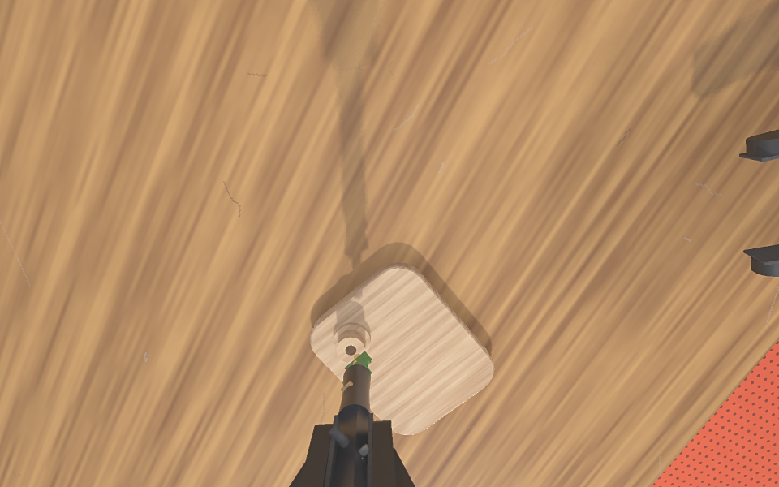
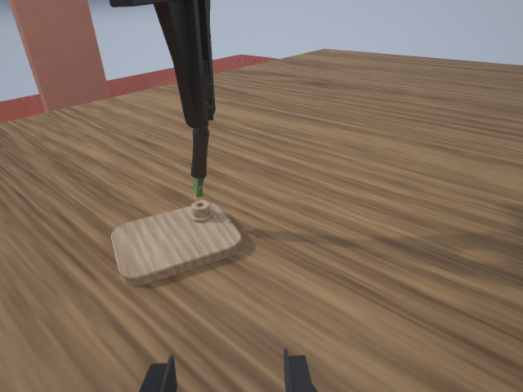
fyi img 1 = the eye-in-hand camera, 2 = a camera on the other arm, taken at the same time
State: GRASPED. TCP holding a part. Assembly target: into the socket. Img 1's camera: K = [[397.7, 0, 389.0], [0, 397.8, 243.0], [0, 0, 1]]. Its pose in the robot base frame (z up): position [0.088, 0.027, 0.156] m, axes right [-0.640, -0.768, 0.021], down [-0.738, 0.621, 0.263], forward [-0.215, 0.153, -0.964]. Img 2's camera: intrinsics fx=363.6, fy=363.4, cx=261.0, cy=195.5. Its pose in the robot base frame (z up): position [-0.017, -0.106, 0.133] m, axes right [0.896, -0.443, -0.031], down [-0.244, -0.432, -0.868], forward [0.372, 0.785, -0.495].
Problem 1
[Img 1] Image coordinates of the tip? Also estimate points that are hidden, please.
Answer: (358, 358)
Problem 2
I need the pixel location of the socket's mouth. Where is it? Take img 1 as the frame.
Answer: (350, 350)
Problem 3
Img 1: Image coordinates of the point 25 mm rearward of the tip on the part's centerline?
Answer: (356, 386)
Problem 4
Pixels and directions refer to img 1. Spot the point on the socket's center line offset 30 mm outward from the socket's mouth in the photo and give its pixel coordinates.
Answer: (344, 399)
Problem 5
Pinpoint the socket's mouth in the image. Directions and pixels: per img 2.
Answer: (200, 204)
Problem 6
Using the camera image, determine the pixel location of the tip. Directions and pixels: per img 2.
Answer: (197, 199)
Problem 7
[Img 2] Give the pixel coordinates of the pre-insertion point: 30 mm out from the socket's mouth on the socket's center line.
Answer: (194, 161)
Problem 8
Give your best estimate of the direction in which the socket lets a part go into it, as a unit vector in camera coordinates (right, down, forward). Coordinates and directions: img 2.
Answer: [0.03, 0.87, 0.50]
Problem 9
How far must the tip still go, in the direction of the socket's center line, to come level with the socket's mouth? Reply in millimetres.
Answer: 6 mm
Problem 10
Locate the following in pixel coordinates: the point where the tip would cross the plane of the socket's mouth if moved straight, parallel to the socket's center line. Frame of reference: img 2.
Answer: (198, 207)
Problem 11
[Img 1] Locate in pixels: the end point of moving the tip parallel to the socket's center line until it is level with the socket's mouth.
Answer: (359, 350)
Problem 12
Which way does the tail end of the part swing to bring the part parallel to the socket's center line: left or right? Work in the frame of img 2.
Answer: Left
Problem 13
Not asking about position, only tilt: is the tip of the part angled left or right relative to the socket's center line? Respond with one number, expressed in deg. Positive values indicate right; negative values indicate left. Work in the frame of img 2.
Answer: -9
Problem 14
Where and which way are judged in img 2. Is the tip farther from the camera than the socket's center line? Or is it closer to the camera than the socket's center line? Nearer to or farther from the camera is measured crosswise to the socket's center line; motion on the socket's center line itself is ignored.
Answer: Closer
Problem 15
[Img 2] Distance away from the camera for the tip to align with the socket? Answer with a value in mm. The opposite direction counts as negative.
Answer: 3
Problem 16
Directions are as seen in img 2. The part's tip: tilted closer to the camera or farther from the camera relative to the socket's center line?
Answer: Farther
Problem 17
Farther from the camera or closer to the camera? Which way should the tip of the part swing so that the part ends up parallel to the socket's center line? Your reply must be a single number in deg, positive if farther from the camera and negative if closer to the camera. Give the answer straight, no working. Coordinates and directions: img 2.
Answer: -6
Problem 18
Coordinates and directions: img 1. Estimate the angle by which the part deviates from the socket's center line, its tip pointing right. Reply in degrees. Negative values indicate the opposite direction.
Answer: 0
